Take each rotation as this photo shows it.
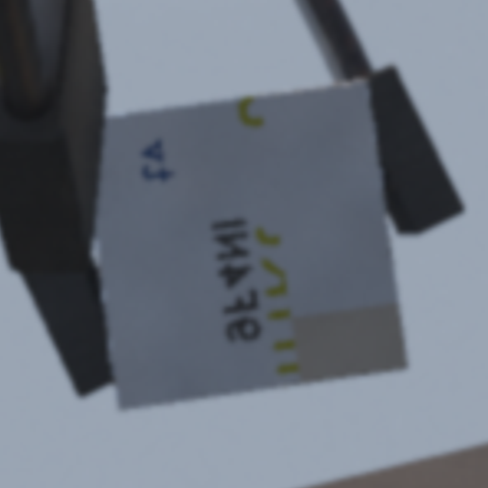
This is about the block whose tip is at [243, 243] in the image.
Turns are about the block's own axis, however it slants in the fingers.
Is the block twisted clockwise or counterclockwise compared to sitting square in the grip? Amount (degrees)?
clockwise, 18°
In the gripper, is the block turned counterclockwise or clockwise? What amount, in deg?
clockwise, 18°
